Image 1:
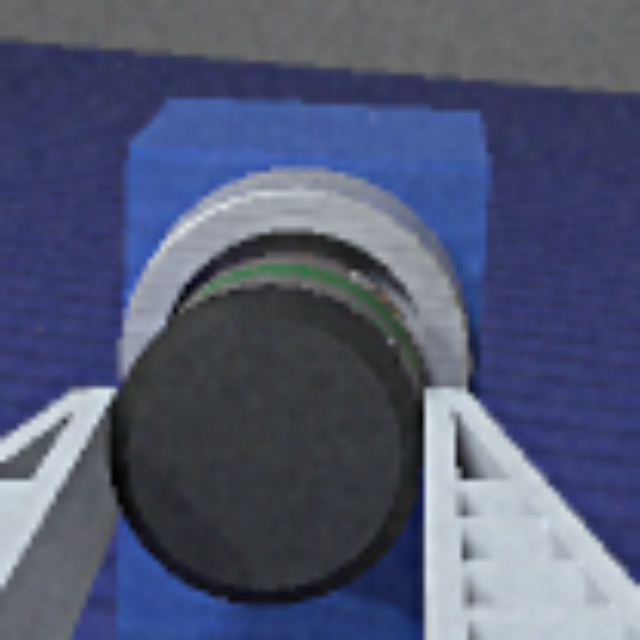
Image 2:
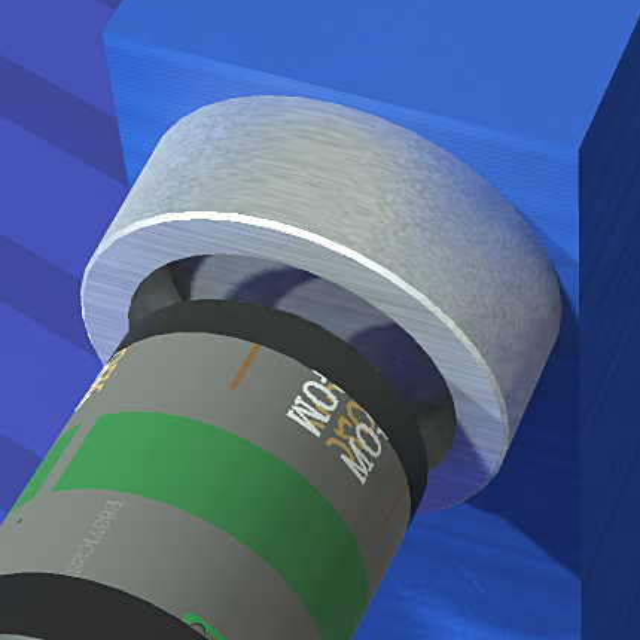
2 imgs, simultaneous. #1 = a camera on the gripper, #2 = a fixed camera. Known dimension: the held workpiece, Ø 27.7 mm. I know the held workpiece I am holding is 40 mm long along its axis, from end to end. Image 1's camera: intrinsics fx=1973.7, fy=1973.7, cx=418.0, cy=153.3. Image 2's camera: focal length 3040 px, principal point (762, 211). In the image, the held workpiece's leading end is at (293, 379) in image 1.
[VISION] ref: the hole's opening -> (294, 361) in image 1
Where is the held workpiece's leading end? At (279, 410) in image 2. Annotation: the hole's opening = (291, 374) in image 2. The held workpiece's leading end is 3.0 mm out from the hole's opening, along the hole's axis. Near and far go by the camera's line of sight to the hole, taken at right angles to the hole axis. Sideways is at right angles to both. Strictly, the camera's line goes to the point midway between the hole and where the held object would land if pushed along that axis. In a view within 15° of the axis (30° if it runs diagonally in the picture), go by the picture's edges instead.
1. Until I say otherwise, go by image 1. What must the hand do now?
Tilt the held workpiece's rear end 7° further from the camera, pivoting on its leading end. Move the held workpiece 1.1 mm nearer to the camera. Then push it straight in.
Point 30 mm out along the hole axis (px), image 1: (274, 448)
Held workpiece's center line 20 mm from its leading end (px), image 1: (280, 412)
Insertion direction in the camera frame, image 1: [0.00, -0.16, 0.99]
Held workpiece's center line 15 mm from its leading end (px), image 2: (204, 539)
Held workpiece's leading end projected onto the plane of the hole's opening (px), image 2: (292, 382)
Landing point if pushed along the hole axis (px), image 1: (294, 371)
